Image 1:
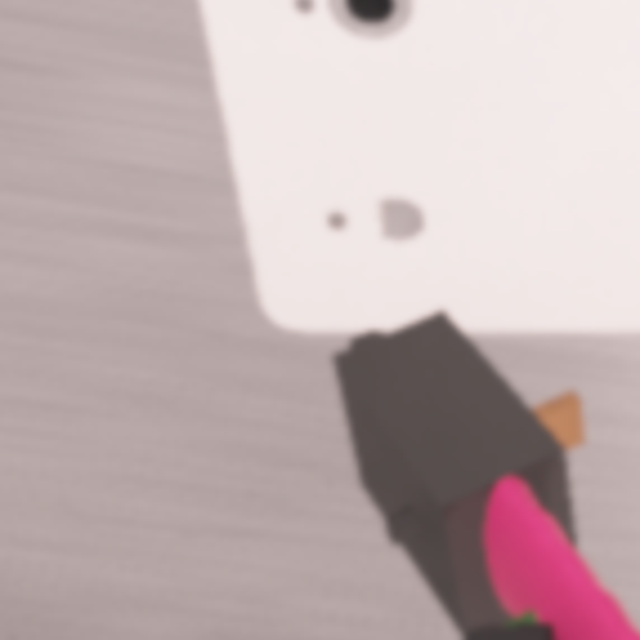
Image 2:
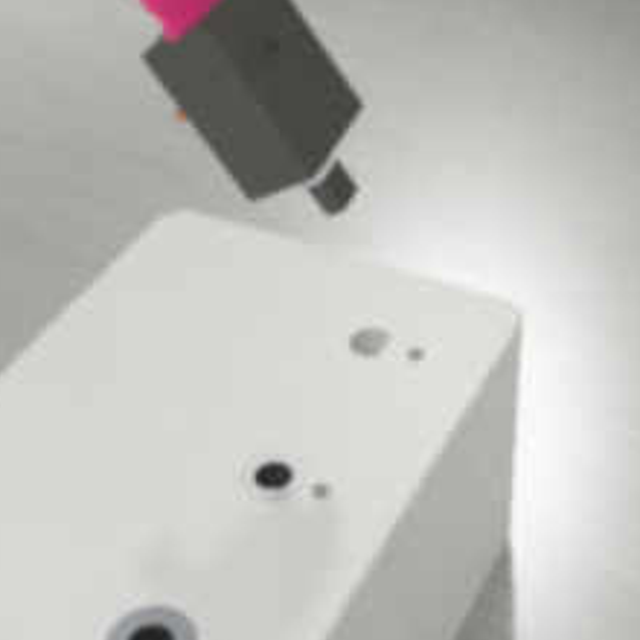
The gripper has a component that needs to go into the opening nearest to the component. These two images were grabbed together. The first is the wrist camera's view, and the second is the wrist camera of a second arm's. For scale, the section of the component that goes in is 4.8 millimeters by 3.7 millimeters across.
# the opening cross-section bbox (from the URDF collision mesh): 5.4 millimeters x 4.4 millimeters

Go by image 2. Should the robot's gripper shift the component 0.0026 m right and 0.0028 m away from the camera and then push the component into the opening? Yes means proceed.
No. Tilt the component's rear end 31 degrees right and 11 degrees towards the camera, pivoting on its tip. Twist it 3 degrees clockwise, as seen from its rear end. Then make that move, and push it straight in.
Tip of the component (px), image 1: (367, 353)
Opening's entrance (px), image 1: (396, 220)
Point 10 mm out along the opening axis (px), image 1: (381, 290)
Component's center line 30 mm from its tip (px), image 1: (548, 590)
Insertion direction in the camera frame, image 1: [0.00, -0.57, 0.82]
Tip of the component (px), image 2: (343, 203)
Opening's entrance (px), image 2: (372, 342)
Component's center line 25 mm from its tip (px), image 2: (205, 11)
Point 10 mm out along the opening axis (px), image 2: (370, 274)
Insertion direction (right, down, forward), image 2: [0.03, 0.79, 0.62]
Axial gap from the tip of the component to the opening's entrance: 0.0219 m
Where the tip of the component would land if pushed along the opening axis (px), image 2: (350, 358)
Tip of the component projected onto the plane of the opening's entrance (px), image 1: (404, 189)
